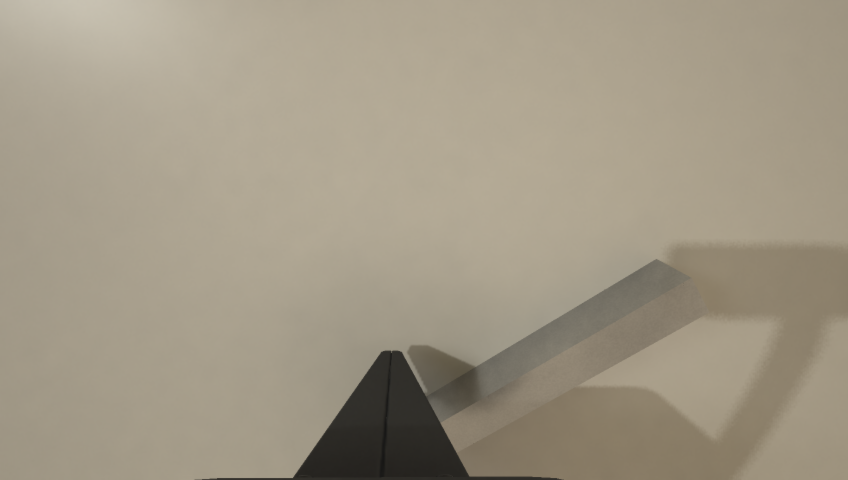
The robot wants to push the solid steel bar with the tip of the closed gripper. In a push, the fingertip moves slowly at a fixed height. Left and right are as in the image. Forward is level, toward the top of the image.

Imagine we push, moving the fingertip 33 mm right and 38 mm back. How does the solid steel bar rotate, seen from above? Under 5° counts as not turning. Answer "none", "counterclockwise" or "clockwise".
counterclockwise

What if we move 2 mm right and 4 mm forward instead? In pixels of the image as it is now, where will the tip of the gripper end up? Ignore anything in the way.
(397, 345)
